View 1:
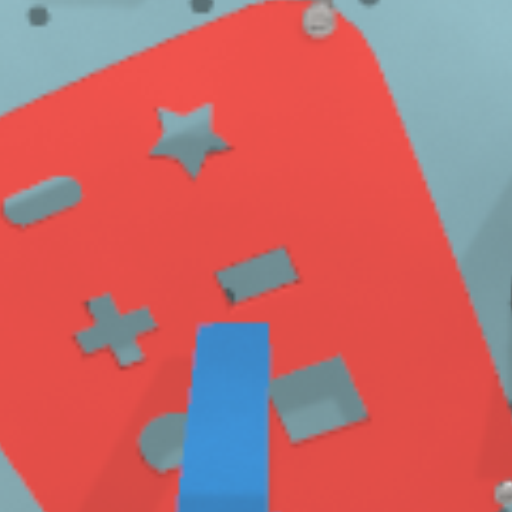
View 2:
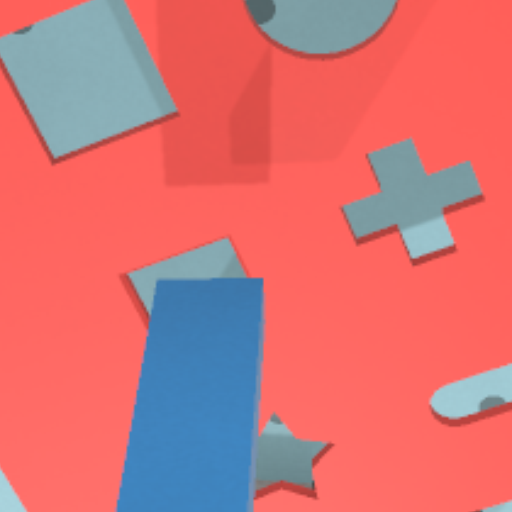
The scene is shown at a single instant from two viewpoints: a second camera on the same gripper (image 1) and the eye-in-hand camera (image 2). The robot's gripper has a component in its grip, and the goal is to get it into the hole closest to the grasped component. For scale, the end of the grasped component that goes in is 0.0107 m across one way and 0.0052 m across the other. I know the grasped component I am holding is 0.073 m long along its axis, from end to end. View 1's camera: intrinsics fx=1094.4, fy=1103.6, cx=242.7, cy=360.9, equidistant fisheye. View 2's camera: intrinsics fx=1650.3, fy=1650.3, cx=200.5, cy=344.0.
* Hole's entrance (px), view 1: [256, 279]
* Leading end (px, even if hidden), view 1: [234, 335]
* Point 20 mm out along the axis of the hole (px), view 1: [252, 345]
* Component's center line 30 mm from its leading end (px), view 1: [227, 455]
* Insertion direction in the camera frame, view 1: [0.04, -0.53, 0.84]
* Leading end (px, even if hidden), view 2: [211, 297]
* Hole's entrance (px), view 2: [188, 283]
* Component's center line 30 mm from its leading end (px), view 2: [190, 473]
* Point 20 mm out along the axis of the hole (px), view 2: [175, 386]
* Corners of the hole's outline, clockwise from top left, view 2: [124, 277], [227, 239], [252, 290], [150, 326]
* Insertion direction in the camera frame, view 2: [0.06, -0.53, 0.85]
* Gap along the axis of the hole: 10 mm
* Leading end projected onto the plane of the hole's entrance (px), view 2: [216, 249]
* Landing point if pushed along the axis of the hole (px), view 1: [237, 302]
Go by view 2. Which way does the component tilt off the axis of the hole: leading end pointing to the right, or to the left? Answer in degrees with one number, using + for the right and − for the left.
1
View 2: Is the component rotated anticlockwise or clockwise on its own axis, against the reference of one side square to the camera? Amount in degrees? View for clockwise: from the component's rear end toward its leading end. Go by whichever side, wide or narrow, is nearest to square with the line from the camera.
Anticlockwise, 9°
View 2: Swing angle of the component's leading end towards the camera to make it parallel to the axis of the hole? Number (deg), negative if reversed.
0
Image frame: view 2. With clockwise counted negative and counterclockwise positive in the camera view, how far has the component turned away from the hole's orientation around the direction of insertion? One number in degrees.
-21°
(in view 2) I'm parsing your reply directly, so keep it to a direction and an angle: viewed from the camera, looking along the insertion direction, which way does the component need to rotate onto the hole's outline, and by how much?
counterclockwise 21°
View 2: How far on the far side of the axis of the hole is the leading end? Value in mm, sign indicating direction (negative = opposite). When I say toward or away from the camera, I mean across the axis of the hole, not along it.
-5
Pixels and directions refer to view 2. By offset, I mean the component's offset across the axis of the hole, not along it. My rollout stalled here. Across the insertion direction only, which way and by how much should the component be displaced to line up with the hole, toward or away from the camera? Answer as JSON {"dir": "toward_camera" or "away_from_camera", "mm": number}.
{"dir": "away_from_camera", "mm": 5}
